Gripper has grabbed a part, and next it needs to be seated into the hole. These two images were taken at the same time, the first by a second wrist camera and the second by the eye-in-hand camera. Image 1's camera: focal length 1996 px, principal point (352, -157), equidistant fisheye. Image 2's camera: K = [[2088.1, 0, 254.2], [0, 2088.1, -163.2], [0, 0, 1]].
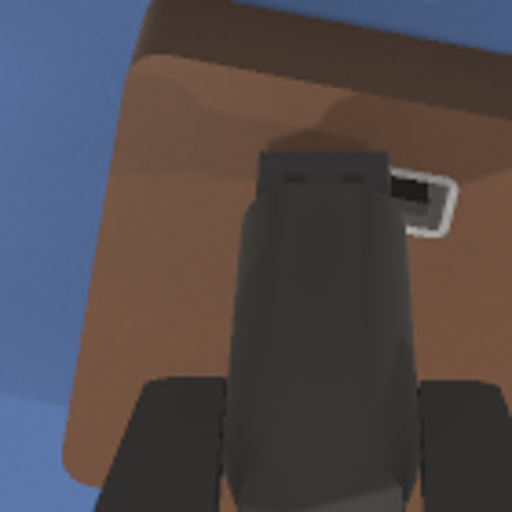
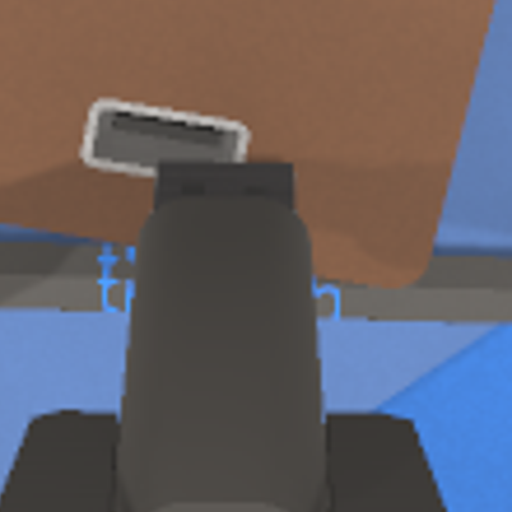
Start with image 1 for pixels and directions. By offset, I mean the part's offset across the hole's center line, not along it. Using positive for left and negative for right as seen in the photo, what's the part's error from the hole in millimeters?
+5.2 mm

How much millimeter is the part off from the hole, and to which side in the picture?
5.2 mm to the left

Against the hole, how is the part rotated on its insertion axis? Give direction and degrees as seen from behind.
Anticlockwise 11°

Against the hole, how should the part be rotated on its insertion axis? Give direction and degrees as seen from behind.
Clockwise 11°

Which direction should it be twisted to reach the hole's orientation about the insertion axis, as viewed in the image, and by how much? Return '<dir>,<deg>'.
clockwise,11

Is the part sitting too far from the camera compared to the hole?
No

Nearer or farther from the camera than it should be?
nearer

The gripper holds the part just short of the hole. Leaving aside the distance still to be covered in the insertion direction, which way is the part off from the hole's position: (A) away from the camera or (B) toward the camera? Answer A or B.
B
